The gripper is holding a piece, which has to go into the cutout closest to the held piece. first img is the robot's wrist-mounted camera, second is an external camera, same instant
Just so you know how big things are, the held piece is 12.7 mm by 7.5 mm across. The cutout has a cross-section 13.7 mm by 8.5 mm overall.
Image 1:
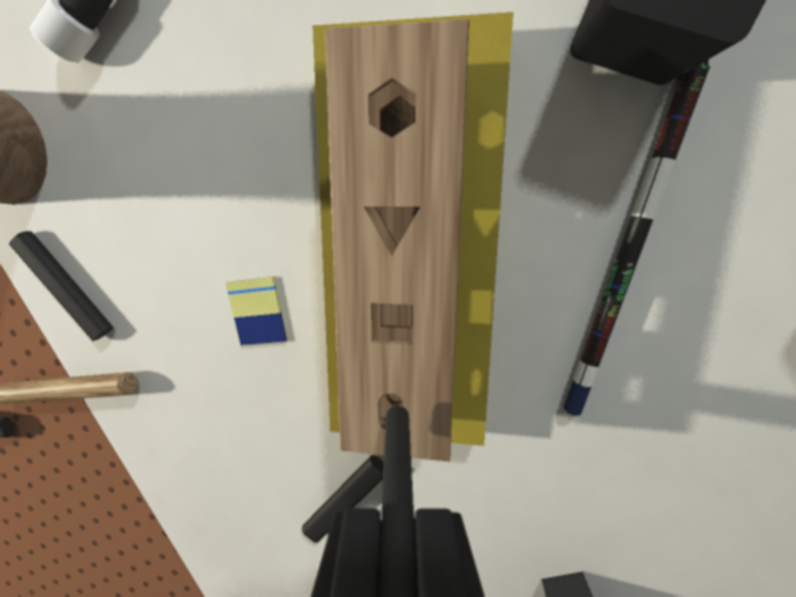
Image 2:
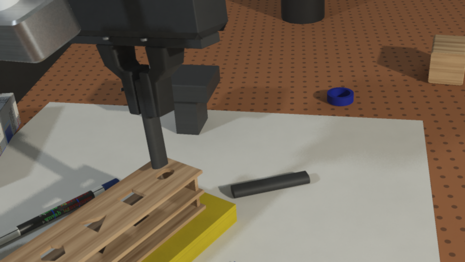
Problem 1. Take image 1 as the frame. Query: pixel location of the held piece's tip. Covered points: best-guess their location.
(397, 422)

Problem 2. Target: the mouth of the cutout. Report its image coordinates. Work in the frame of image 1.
(391, 412)

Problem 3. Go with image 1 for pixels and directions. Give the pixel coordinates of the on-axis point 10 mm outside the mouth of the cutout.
(386, 430)

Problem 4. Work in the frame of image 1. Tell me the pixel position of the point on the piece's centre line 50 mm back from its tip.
(397, 586)

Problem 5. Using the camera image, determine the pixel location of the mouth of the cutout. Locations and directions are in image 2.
(164, 173)

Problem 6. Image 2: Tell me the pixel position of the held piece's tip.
(160, 165)

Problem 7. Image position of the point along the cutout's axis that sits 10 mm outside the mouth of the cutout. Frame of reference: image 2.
(163, 161)

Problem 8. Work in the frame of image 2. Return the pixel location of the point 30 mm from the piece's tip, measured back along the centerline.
(152, 124)

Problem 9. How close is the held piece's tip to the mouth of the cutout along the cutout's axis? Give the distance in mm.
6 mm

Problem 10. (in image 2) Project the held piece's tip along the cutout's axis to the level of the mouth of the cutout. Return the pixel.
(161, 172)

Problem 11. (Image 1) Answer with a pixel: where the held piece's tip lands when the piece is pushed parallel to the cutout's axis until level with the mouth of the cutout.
(400, 412)

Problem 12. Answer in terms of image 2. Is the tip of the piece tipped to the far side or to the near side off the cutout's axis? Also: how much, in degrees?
near side, 8°

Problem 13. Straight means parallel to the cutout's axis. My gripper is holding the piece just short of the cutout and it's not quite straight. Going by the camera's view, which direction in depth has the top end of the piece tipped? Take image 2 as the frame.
Away from the camera

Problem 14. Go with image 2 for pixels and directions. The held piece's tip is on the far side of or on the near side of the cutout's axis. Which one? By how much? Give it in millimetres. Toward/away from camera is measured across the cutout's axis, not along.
far side, 2 mm

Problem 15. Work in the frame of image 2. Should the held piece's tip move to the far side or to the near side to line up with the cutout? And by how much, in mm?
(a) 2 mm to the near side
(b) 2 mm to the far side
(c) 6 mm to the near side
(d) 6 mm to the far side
a

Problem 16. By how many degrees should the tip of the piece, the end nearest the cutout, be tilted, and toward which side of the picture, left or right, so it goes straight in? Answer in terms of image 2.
3° to the left

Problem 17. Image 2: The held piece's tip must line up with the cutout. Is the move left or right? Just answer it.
right

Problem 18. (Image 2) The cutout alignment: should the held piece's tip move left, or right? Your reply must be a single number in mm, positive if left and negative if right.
-2

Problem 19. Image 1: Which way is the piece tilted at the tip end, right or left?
Left

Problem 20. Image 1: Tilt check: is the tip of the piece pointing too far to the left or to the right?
left
